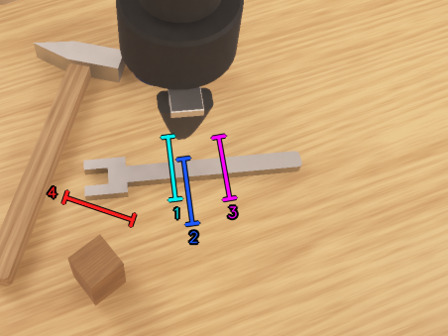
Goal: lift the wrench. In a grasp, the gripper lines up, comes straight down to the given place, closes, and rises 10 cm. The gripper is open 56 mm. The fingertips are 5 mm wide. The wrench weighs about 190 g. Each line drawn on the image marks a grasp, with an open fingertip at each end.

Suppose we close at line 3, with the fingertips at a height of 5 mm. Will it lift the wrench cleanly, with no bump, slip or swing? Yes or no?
Yes
